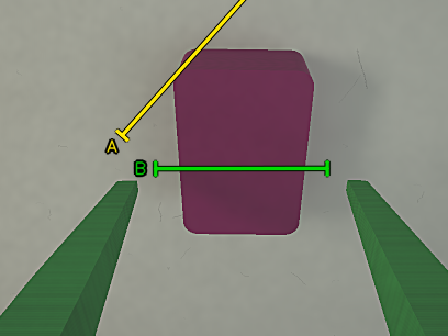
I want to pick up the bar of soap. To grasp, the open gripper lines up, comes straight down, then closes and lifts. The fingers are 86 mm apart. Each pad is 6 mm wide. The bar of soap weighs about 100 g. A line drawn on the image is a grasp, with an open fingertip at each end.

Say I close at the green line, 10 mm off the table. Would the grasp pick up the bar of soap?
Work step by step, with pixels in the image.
Open fingertips: (155, 168) and (327, 168)
Way in: clear.
The fingers overlap it by 15 mm from their tips.
Width at the pads: 56 mm
Once gripped, the pads press on it head-on.
Weight: about 100 g
Center of mass: (242, 146), 15 mm horizontally from the middle of where it's gripped
The pads can hold that.
Answer: Yes.
